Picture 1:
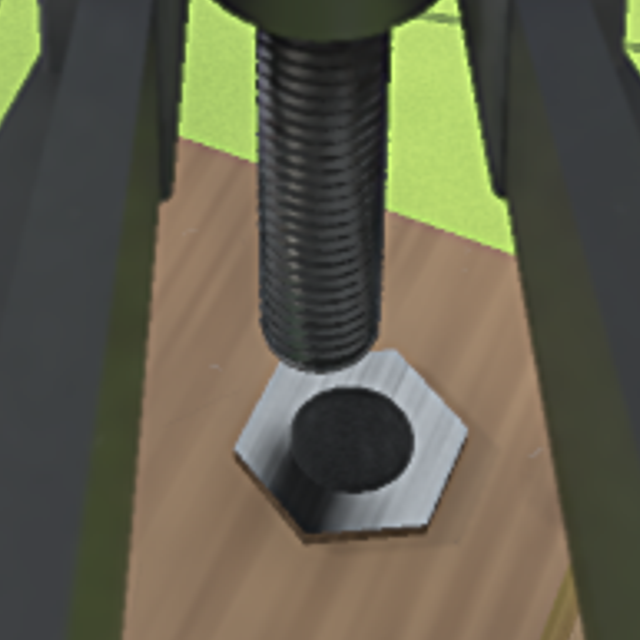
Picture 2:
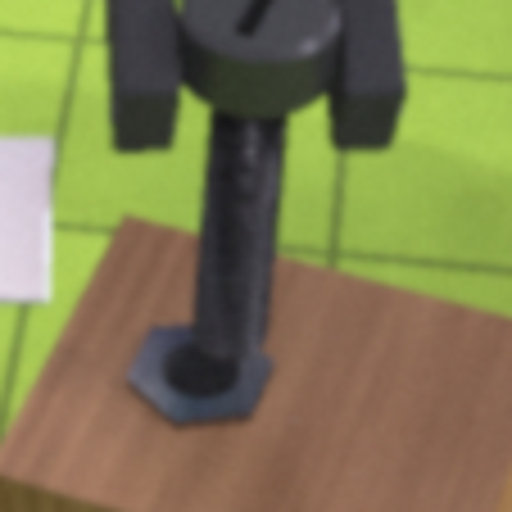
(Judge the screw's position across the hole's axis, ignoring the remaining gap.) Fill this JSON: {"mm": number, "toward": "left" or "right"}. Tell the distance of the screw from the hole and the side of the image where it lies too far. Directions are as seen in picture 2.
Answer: {"mm": 3.5, "toward": "right"}
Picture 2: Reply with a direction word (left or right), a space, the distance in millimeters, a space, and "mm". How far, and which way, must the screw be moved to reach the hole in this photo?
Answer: left 3.5 mm
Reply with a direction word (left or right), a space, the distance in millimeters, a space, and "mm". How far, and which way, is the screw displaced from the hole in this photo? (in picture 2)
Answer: right 3.5 mm
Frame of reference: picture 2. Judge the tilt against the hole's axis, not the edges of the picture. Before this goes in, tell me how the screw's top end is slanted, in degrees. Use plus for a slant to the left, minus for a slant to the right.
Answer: -2°
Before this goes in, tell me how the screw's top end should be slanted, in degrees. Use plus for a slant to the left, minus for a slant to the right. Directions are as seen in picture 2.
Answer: +2°
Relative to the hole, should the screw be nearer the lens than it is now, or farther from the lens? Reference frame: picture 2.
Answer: Farther
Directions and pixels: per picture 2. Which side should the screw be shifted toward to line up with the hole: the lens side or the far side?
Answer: the far side
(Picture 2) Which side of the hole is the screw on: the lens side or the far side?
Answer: the lens side
